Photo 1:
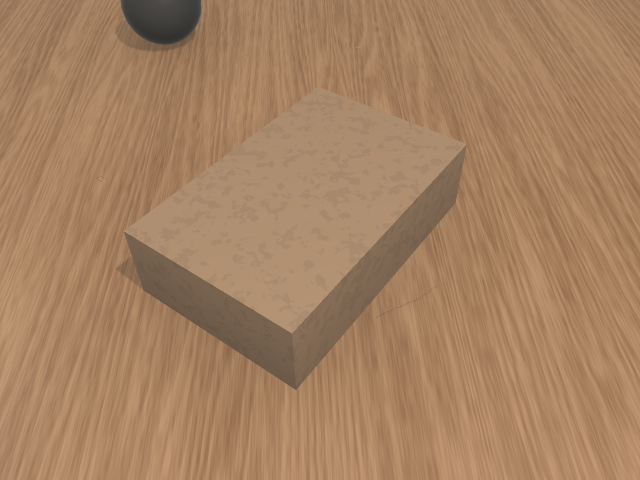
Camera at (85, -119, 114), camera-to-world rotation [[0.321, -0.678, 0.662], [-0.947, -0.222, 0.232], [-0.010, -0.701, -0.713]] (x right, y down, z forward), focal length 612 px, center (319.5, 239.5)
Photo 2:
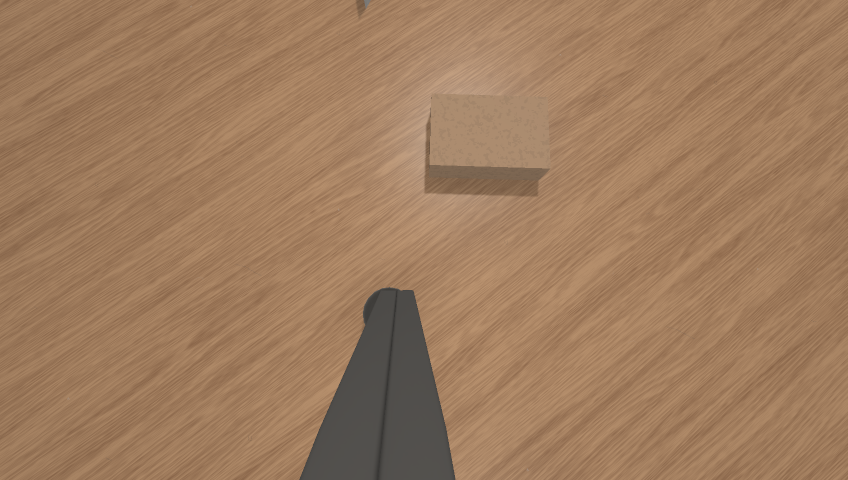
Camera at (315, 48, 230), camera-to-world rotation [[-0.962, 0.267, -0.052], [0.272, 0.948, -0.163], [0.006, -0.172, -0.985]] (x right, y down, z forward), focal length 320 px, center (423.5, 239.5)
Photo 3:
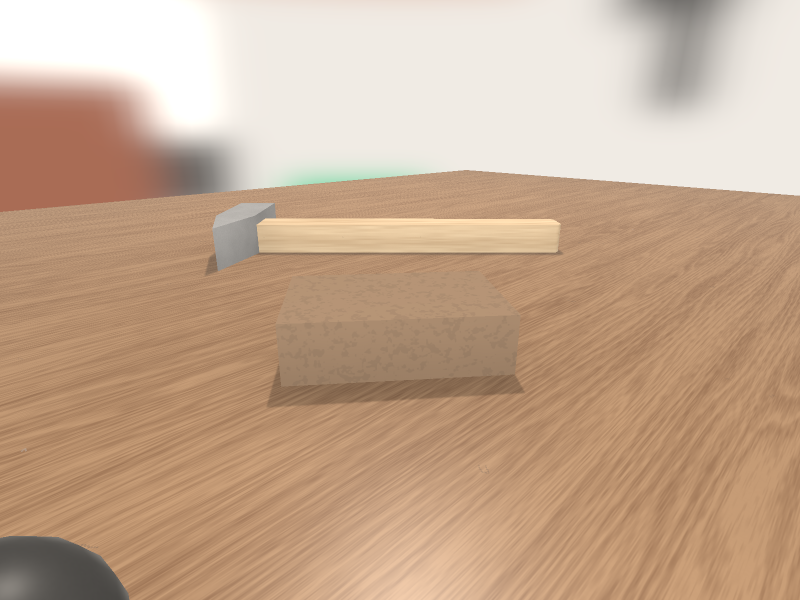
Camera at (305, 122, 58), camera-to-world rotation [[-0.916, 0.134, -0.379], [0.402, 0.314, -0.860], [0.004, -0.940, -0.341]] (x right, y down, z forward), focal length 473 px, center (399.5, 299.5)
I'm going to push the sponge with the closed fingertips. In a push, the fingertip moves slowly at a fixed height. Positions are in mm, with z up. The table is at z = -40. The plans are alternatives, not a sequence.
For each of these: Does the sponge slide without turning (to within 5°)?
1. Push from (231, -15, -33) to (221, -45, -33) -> No.
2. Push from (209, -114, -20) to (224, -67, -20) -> Yes.
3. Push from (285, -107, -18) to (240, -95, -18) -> No.
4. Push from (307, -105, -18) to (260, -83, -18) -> Yes.
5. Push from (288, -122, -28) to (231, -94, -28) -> No.
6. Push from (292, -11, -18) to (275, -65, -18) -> No.
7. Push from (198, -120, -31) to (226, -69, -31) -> Yes.
